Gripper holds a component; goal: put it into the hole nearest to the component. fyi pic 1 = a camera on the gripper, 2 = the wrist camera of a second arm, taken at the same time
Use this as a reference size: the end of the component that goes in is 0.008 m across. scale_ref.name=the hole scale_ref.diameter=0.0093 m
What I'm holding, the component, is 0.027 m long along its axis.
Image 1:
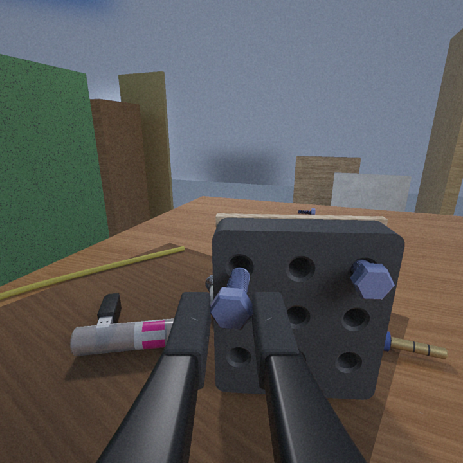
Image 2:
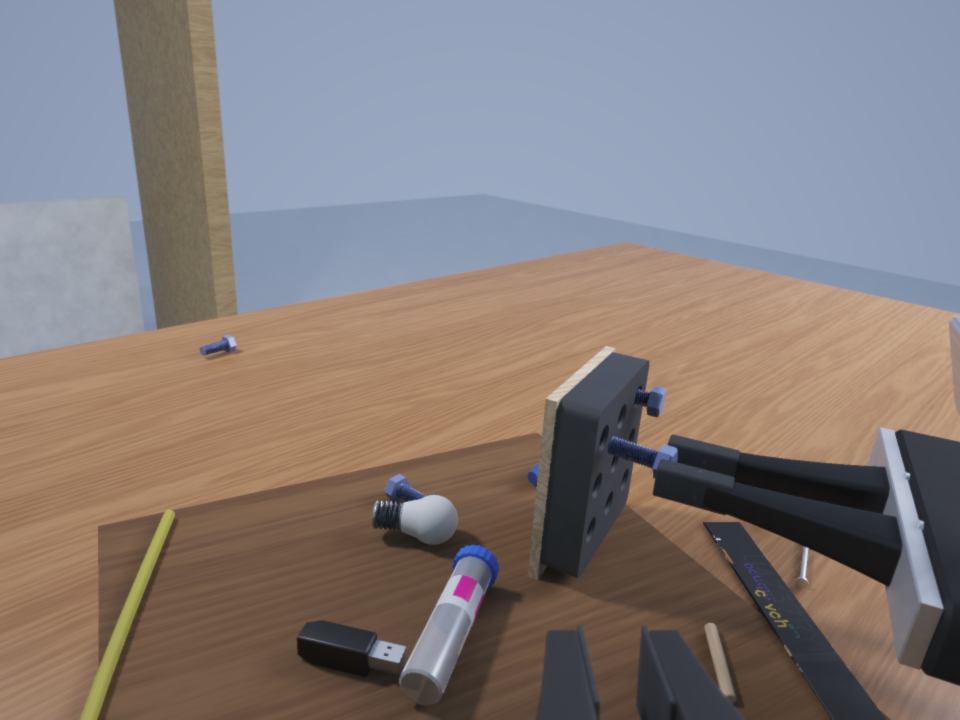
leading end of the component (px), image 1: (240, 275)
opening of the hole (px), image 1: (239, 267)
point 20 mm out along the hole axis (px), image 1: (237, 292)
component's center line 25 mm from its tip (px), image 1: (230, 311)
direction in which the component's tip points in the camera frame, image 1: [0.15, -0.32, 0.94]
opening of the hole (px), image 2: (603, 438)
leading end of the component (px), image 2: (610, 444)
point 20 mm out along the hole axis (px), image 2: (651, 451)
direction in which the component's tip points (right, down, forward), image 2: [-0.83, -0.25, 0.50]
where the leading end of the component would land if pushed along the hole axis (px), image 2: (603, 442)
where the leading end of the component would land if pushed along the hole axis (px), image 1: (240, 272)

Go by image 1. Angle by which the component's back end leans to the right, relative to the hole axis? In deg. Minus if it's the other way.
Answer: -5

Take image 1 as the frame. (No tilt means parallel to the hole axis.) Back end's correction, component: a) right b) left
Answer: a

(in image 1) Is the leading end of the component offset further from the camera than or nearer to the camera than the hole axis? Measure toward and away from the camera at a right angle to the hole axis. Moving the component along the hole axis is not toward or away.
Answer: further

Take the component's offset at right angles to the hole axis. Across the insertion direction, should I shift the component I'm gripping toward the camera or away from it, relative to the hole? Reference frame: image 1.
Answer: I should shift it toward the camera.

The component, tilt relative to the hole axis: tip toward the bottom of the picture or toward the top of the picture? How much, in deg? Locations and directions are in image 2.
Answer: up, 2 degrees
